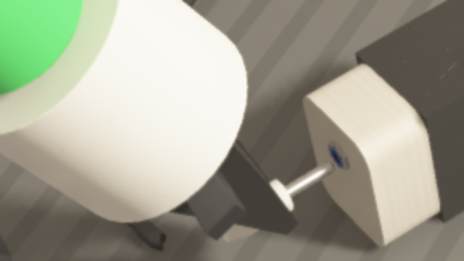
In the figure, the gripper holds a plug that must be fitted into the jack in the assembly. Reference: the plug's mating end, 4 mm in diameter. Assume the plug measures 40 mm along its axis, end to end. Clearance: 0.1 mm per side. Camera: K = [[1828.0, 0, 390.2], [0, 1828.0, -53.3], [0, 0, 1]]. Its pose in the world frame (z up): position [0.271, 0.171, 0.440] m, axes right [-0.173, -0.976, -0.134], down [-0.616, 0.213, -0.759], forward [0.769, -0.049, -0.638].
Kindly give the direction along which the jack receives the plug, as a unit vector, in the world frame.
[0.42, -0.91, 0.00]

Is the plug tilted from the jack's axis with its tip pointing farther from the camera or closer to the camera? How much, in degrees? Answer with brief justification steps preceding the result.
Tip at (332, 165)
10 mm back along its center line: (305, 181)
If it were straight, that would be at (305, 181)
The difference has a component of 0.1 px farther from the camera
At about 0.88 px/mm, that's 0.1 / 0.88 = 0.1 mm
Its rear end leans asin(0.1 / 10) = 1° that way, so its tip points closer to the camera
=> 1° closer

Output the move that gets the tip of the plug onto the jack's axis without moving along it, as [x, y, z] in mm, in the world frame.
[1.0, 0.5, 1.2]

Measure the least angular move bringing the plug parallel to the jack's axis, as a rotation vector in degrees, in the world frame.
[0, 0, 0]

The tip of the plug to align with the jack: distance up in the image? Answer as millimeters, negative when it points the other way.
1.6

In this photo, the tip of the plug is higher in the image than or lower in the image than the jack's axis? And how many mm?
1.6 mm lower
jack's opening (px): (336, 157)
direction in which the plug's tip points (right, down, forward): [0.82, -0.45, 0.36]
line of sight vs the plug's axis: 74°
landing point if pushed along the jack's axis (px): (338, 161)
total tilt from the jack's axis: 1°
